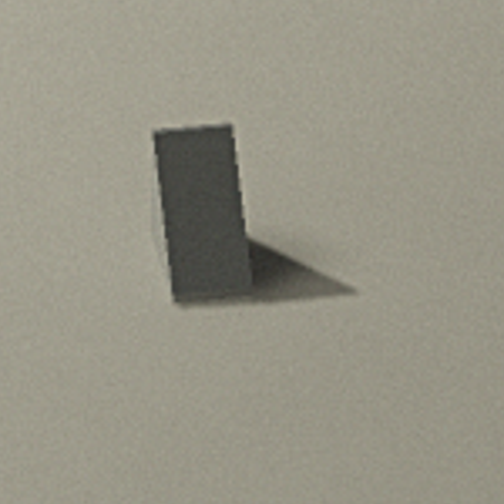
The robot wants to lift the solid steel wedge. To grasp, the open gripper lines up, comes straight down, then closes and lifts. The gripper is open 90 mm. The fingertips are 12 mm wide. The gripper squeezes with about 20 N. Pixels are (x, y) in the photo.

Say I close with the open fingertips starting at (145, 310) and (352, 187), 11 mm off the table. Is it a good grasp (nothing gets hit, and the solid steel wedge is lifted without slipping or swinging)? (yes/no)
no
